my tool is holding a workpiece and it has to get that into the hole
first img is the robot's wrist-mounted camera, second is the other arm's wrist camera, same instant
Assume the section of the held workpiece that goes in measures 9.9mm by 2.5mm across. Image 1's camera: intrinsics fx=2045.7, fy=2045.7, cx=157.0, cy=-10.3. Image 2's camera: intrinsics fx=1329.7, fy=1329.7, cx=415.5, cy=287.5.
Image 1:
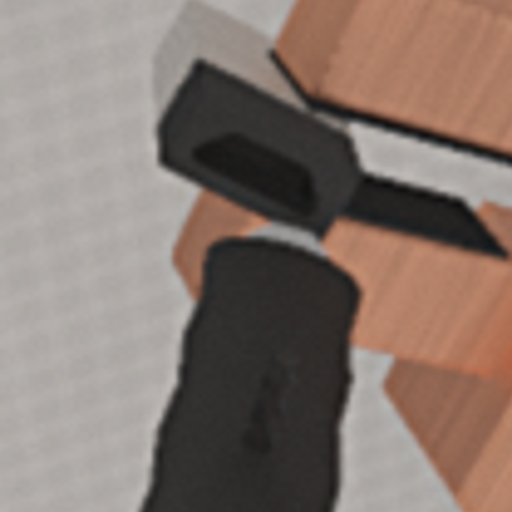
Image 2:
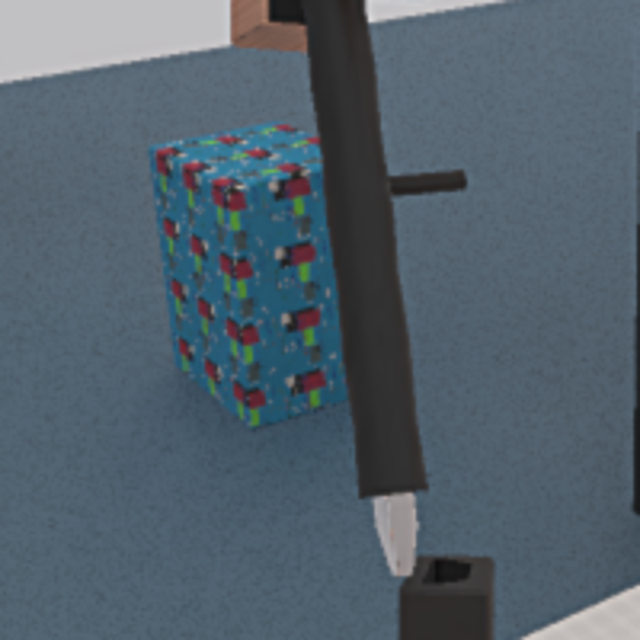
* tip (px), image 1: (290, 234)
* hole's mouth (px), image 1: (261, 170)
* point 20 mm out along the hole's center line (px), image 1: (283, 285)
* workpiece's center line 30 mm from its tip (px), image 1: (249, 454)
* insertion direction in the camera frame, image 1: [-0.03, -0.31, 0.95]
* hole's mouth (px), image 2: (448, 571)
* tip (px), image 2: (403, 574)
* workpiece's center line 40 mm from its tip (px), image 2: (346, 107)
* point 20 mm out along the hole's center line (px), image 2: (448, 337)
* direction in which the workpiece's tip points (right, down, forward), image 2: [0.12, 0.98, -0.15]
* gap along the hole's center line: 0.6 mm
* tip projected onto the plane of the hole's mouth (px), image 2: (403, 581)
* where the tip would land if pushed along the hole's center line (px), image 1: (290, 231)
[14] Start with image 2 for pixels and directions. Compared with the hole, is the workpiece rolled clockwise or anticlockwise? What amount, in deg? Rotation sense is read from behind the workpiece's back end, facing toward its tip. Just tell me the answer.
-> anticlockwise, 14 deg
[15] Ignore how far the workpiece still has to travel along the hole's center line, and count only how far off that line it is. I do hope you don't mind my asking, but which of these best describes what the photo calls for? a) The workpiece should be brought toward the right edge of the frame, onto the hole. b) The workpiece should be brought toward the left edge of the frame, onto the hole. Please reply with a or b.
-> a
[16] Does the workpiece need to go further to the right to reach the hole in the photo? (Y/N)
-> Y
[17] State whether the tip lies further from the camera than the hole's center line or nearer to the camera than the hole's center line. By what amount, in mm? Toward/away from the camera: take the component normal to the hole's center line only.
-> nearer, 4.2 mm
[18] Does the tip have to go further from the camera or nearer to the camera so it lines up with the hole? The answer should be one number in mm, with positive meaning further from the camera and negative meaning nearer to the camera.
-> +4.2
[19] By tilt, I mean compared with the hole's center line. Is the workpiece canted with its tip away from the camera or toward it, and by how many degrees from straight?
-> Tip toward the camera, 8°
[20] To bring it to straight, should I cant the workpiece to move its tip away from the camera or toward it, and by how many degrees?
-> Tip away from the camera, 8°
